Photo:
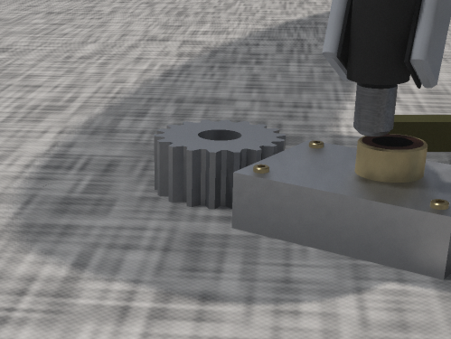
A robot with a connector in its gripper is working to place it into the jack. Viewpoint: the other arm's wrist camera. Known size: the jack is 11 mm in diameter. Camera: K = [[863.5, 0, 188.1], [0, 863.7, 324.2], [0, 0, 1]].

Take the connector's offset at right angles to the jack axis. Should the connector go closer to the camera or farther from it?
Farther
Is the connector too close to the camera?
Yes.
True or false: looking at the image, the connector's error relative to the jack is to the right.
False
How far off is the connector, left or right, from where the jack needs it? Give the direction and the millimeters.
5 mm left
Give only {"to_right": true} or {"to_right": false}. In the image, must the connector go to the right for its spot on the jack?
{"to_right": true}
